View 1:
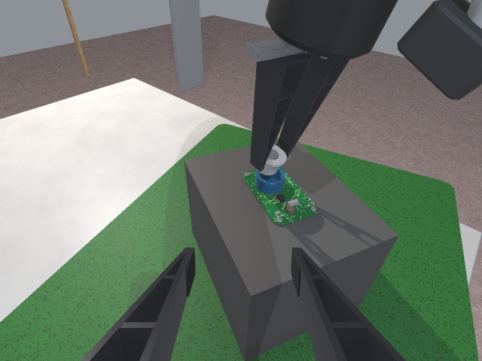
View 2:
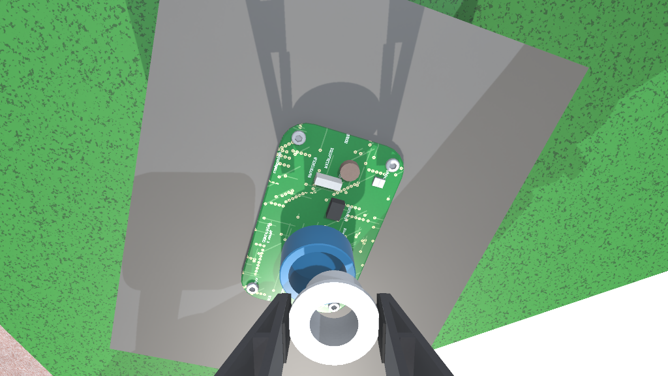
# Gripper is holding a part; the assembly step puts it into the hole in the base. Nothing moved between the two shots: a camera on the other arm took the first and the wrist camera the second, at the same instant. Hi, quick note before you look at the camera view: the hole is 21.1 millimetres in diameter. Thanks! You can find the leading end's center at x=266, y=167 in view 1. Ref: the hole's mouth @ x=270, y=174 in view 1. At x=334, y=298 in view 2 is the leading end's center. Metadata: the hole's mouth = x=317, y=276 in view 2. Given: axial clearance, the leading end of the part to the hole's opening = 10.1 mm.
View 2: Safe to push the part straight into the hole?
No. Tilt the part's tail end 2° to the right and 12° away from the viewer, pivoting on its leading end. Shift the part 5 mm to the left and 2 mm toward the viewer. Then push it straight in.
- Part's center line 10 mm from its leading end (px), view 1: x=269, y=159
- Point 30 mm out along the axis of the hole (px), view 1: x=273, y=147
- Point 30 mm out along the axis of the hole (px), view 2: x=319, y=339
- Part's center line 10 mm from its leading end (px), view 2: x=334, y=313
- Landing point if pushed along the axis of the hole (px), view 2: x=332, y=279
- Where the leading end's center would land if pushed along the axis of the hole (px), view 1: x=265, y=175
